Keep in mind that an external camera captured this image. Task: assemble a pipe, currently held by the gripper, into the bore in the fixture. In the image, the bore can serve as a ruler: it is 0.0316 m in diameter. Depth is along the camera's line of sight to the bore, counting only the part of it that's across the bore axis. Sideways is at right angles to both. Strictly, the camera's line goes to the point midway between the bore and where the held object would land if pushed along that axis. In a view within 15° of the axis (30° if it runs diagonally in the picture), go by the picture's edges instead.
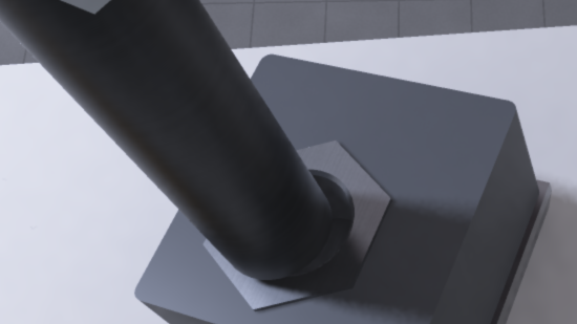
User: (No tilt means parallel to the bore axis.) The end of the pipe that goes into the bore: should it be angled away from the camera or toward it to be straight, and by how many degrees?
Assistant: Toward the camera, 2°
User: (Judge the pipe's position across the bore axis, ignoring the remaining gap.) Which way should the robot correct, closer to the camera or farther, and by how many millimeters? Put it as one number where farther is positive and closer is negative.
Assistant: +0.8 mm
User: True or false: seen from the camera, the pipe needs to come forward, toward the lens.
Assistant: False
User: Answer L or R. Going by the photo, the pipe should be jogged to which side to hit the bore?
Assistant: R
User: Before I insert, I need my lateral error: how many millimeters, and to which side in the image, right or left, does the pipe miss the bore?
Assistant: 5.1 mm, left
